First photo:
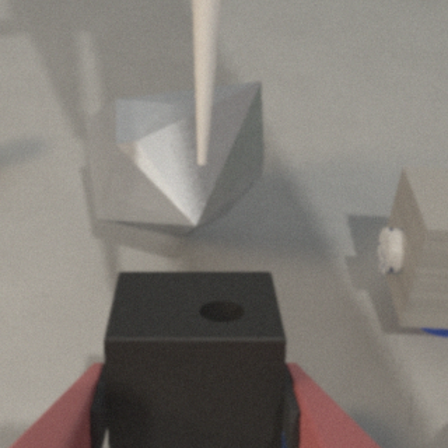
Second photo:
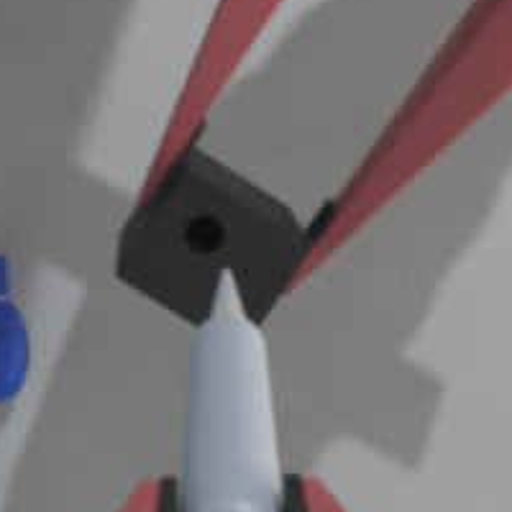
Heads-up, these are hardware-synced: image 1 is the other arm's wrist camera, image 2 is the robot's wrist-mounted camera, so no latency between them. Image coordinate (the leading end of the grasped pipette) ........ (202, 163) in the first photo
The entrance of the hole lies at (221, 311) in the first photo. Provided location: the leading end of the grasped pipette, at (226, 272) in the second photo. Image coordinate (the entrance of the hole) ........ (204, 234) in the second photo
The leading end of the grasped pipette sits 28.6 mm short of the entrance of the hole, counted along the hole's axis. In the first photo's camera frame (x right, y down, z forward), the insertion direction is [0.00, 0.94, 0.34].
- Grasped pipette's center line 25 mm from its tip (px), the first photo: (207, 16)
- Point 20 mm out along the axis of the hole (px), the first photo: (223, 210)
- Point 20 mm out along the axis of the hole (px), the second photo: (208, 252)
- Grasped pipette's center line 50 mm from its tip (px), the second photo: (227, 347)
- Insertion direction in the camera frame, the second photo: [-0.06, -0.17, 0.98]
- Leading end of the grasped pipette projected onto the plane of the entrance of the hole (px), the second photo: (218, 244)
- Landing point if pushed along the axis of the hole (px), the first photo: (201, 310)
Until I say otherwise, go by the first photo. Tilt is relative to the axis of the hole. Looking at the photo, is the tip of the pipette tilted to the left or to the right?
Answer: To the left.
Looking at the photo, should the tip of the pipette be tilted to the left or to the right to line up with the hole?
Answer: To the right.
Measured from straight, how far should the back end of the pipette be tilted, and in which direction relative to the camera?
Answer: 3°, toward the camera
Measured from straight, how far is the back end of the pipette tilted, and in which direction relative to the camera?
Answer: 3°, away from the camera
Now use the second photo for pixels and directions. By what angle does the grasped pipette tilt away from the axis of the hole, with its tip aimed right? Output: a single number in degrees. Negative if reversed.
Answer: 3
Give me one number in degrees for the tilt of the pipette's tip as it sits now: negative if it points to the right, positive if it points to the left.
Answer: -3°
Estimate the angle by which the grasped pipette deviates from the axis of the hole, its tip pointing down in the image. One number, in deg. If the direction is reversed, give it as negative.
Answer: -1
